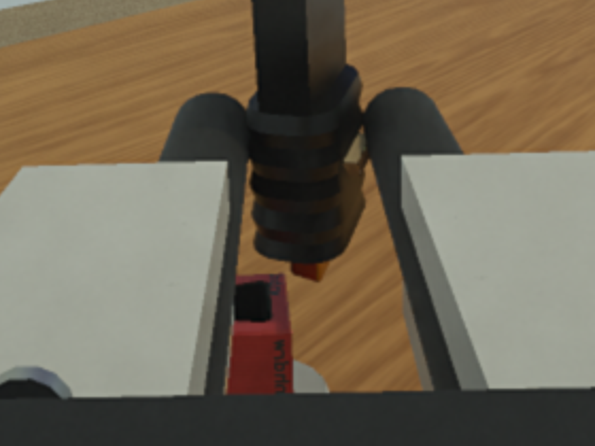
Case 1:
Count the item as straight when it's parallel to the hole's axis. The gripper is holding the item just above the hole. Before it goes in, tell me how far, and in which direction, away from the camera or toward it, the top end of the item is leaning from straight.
6 degrees, toward the camera
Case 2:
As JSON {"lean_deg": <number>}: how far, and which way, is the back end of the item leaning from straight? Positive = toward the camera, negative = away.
{"lean_deg": 6}
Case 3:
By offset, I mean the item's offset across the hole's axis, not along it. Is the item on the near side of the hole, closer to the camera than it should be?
No
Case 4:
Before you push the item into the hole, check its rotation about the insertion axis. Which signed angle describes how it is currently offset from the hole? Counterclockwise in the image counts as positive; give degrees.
-20°
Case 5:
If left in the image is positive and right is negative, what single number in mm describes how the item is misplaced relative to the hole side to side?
-10 mm
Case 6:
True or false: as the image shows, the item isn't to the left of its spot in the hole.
True
